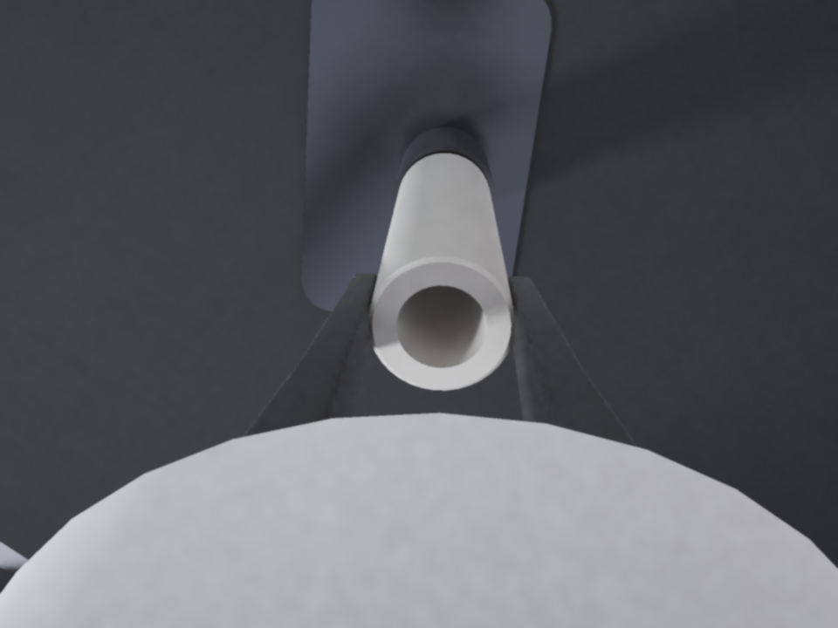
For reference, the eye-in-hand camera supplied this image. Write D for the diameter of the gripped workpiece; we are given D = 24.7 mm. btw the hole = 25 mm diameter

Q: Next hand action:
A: It's lined up and straight, so guide it straight in.
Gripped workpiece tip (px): (444, 199)
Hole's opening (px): (444, 196)
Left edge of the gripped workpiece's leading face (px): (398, 198)
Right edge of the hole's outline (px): (490, 196)
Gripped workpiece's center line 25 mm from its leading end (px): (443, 225)
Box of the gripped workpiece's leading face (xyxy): [398, 153, 490, 242]
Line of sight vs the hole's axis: 14°
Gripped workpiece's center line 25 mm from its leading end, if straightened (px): (443, 226)
